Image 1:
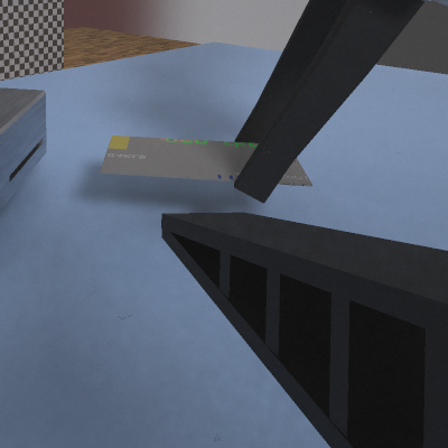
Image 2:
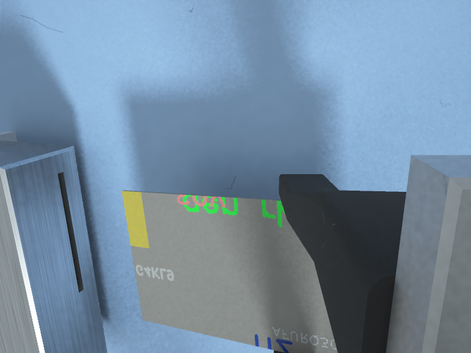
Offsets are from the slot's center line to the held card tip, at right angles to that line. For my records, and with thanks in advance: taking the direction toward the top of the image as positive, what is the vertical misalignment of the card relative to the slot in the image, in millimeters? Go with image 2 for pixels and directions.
-4.2 mm
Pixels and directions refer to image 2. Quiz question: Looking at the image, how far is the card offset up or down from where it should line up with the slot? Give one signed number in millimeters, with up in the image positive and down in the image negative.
-4.2 mm
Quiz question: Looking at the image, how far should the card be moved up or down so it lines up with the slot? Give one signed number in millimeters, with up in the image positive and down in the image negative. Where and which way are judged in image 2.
+4.2 mm
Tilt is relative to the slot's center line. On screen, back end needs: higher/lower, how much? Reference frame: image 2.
Lower, 2.7°
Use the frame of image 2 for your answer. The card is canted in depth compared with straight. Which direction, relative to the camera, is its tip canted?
Away from the camera
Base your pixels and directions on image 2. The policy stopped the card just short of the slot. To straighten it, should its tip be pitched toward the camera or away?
Its tip should be pitched toward the camera.
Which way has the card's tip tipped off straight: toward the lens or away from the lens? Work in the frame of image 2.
Away from the lens, by 1.7°.
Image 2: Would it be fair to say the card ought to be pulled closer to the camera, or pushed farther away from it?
pushed
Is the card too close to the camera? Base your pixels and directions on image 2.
Yes.
